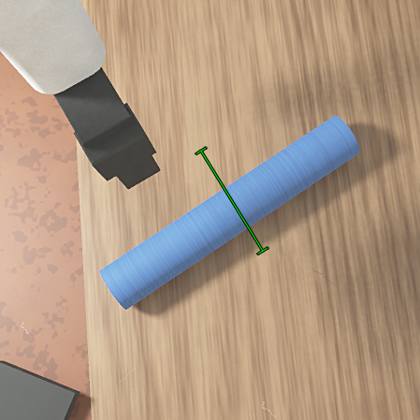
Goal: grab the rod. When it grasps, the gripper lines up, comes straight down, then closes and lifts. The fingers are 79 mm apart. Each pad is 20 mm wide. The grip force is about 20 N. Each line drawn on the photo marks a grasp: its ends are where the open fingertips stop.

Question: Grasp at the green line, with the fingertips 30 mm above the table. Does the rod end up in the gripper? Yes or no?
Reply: No
